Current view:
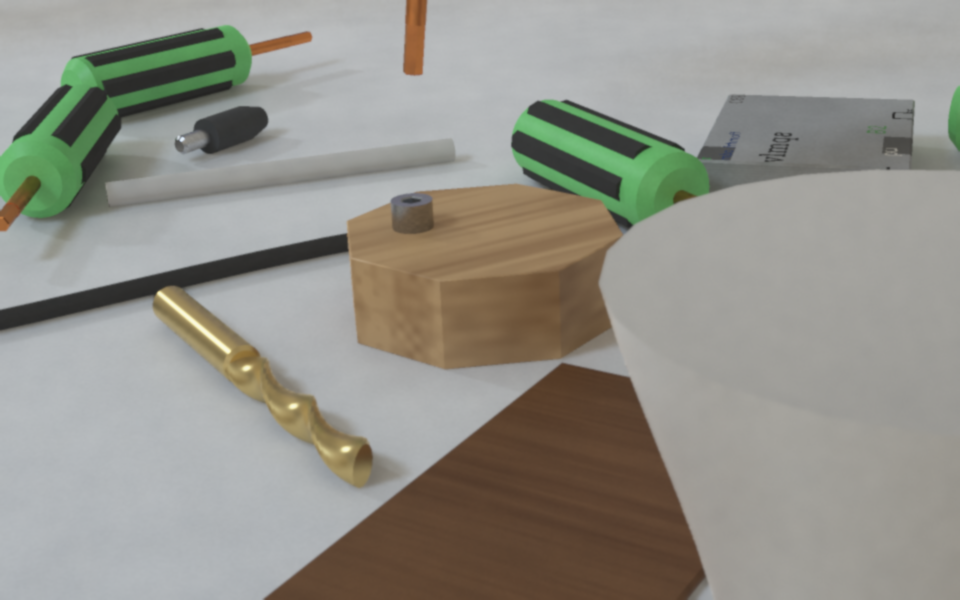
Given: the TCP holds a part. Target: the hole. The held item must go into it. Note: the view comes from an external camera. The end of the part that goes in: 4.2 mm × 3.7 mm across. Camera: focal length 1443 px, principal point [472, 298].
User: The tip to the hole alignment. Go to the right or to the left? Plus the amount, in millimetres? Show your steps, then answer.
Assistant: Tip at [412, 74], hole at [411, 199]
Gap along the axis ≈ 27.9 mm
Pushed straight in, it lands at [420, 205]
Its miss has a component of 9.0 px to the right
Scale that way ≈ 4.77 px/mm
Offset = 9.0 / 4.77 = 1.9 mm
Final answer: 1.9 mm left
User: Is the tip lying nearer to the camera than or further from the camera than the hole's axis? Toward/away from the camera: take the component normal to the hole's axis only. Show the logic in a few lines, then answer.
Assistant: Tip at [412, 74], hole at [411, 199]
Gap along the axis ≈ 27.9 mm
Pushed straight in, it lands at [420, 205]
Its miss has a component of 6.5 px nearer to the camera
Scale that way ≈ 1.52 px/mm
Offset = 6.5 / 1.52 = 4.3 mm
Final answer: nearer
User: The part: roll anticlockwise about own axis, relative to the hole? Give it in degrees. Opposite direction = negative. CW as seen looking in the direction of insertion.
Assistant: 14
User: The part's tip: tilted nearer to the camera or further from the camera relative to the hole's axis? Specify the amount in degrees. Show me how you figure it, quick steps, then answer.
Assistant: If it were straight, the part would be seen about 77° from end-on
It's seen about 80° from end-on
Its back end leans 80 - 77 = 3° further from the camera, so its tip points nearer to the camera
Final answer: 3° nearer
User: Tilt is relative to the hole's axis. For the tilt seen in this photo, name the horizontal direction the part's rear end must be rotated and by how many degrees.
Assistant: Left, 7°
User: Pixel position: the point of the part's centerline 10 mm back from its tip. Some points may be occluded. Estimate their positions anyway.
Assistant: [415, 24]
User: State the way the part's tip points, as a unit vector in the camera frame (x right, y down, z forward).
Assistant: [-0.07, 0.94, 0.33]
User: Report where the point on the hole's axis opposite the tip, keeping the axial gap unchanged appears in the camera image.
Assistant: [403, 69]
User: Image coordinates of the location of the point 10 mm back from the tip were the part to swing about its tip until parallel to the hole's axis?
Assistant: [409, 24]
